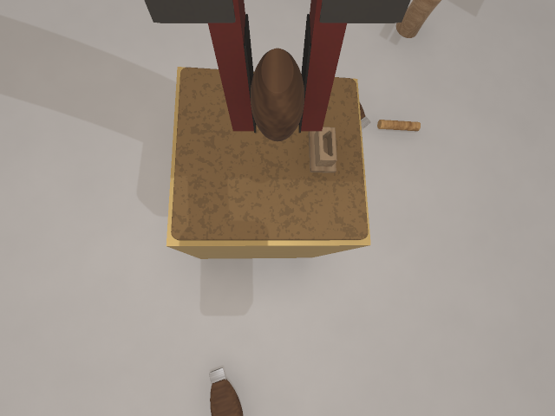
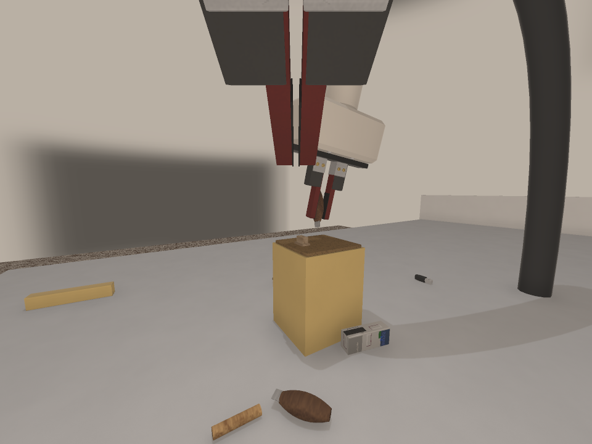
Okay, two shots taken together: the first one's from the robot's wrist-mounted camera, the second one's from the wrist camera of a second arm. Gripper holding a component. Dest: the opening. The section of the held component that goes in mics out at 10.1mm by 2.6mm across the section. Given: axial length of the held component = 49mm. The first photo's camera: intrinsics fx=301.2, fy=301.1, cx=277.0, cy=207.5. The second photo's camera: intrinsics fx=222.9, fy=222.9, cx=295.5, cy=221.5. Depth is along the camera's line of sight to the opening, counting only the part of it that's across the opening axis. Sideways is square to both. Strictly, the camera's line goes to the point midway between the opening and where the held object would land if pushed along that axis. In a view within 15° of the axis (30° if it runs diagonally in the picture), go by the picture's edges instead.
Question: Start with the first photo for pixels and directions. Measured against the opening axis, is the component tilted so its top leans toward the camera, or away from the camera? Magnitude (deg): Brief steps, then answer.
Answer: Tip at [277, 125]
30 mm back along its center line: [277, 100]
If it were straight, that would be at [290, 74]
The difference has a component of 26.1 px toward the camera
At about 3.17 px/mm, that's 26.1 / 3.17 = 8.2 mm
Its top leans asin(8.2 / 30) = 16° that way, so its tip points away from the camera
=> 16 deg toward
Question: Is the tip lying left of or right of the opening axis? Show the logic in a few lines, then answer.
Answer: Tip at [277, 125], opening at [328, 143]
Gap along the axis ≈ 10.1 mm
Pushed straight in, it lands at [274, 137]
Its miss has a component of 50.8 px left
Scale that way ≈ 2.43 px/mm
Offset = 50.8 / 2.43 = 20.9 mm
=> left
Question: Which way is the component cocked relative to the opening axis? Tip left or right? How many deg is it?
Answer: 0 deg
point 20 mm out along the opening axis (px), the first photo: [344, 119]
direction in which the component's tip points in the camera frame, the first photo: [0.00, -0.04, 1.00]
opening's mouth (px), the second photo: [302, 236]
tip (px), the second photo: [317, 226]
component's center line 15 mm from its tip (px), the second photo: [317, 215]
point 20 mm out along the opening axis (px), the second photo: [302, 220]
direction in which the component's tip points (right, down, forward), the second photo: [0.01, 0.99, -0.14]
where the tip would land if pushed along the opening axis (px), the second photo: [317, 234]
